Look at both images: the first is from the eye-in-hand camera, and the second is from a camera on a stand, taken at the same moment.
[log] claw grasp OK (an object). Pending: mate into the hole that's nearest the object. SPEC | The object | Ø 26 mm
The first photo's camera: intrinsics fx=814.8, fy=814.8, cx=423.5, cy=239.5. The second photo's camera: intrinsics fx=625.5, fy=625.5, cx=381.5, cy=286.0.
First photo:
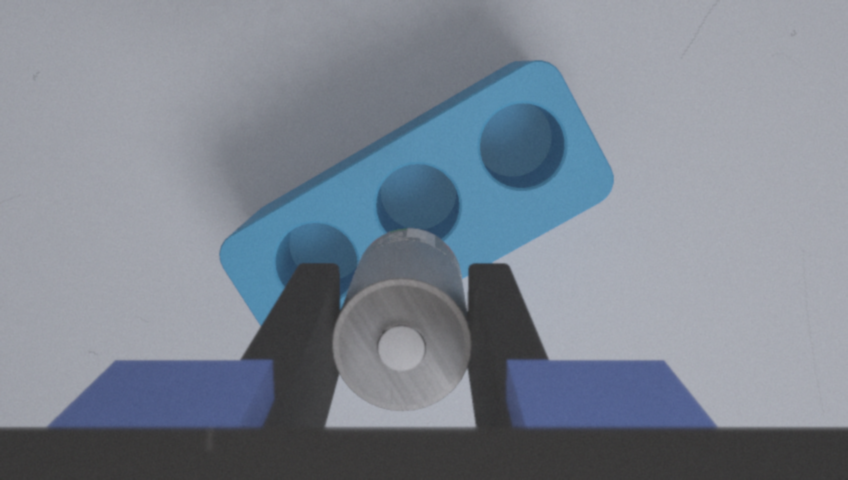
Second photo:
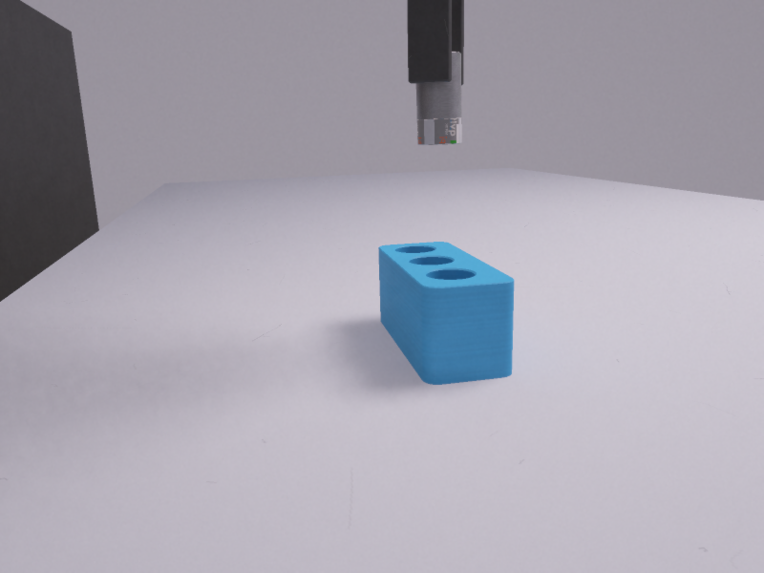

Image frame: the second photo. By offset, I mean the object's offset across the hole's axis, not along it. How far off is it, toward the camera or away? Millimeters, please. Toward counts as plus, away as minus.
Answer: +3 mm
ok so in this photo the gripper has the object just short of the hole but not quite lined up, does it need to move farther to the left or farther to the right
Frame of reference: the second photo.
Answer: farther to the left
